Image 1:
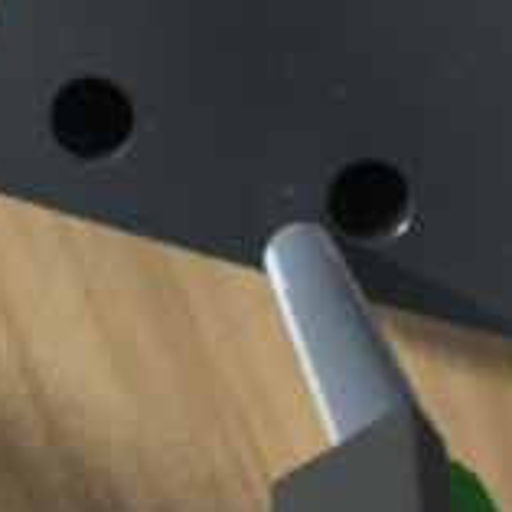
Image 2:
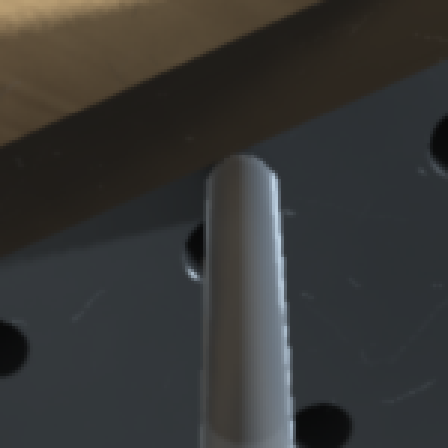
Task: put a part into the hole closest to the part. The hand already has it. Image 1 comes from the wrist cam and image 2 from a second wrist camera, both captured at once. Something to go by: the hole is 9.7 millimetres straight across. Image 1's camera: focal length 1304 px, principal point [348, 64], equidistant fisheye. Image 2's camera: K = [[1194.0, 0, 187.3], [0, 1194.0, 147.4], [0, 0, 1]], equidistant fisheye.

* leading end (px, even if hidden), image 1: [300, 254]
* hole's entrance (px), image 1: [370, 201]
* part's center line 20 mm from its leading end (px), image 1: [329, 319]
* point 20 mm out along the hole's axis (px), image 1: [385, 258]
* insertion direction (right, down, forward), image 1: [-0.06, -0.18, 0.98]
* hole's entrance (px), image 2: [223, 251]
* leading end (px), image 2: [241, 182]
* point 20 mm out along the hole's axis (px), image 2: [241, 343]
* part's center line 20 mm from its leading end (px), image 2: [243, 281]
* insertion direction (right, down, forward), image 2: [-0.08, -0.43, 0.90]
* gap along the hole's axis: 1 mm
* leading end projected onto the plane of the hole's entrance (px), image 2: [241, 180]
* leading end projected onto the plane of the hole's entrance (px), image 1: [300, 252]
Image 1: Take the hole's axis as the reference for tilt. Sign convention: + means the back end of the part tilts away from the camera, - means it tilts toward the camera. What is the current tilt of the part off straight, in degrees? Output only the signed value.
+2
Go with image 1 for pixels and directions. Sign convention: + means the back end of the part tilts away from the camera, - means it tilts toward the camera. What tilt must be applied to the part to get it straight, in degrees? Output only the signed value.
-2
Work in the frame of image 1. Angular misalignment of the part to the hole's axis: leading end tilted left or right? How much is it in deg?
7° left
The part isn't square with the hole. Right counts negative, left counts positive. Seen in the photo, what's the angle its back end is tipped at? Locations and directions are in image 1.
-7°
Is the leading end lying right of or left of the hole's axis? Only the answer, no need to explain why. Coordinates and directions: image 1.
left
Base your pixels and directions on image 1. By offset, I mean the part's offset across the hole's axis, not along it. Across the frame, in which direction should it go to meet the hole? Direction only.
right
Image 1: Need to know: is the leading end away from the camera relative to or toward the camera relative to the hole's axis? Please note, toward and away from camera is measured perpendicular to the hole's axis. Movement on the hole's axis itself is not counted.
away
